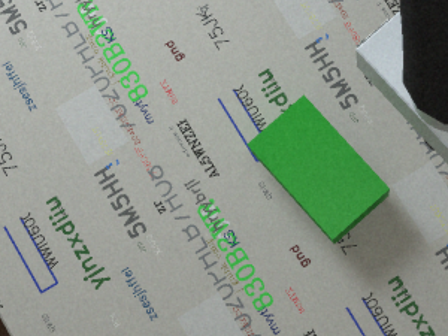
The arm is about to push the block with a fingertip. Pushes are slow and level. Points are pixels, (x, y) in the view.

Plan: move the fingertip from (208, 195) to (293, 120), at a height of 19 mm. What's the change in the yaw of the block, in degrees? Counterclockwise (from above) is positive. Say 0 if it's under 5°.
-38
